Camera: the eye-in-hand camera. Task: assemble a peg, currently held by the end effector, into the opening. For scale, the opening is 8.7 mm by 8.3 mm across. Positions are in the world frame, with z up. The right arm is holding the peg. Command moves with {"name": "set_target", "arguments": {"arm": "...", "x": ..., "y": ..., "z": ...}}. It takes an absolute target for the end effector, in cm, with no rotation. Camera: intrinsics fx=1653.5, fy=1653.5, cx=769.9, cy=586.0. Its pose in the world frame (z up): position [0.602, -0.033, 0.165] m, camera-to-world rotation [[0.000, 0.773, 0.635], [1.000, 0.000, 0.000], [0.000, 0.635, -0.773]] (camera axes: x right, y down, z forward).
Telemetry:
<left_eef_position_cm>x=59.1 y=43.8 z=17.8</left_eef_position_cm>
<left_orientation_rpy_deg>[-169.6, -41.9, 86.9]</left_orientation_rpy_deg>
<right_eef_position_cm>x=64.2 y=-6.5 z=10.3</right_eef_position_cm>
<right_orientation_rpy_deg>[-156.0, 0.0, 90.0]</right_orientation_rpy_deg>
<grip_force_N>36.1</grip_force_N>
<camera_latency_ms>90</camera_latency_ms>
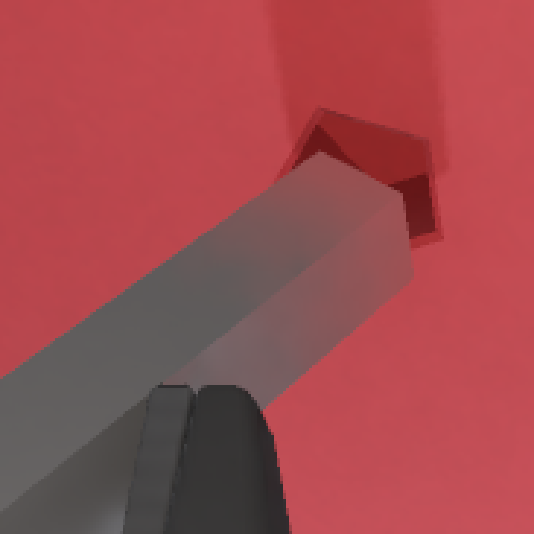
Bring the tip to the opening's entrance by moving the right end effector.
{"name": "set_target", "arguments": {"arm": "right", "x": 64.1, "y": -6.5, "z": 10.1}}
